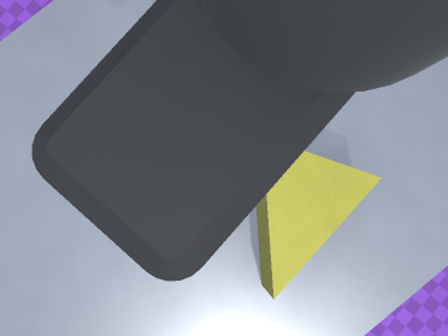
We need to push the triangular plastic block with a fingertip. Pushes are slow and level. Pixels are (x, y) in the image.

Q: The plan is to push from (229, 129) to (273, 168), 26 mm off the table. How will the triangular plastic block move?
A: It slides, and turns clockwise by about 15° (seen from above).
